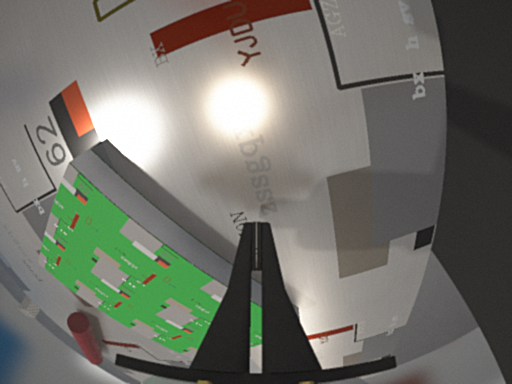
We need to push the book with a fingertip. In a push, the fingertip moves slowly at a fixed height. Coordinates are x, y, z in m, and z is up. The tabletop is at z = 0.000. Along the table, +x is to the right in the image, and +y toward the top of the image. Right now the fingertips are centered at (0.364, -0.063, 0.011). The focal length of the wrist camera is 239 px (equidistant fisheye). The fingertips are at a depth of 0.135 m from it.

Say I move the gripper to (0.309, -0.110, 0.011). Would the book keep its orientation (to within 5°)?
Yes
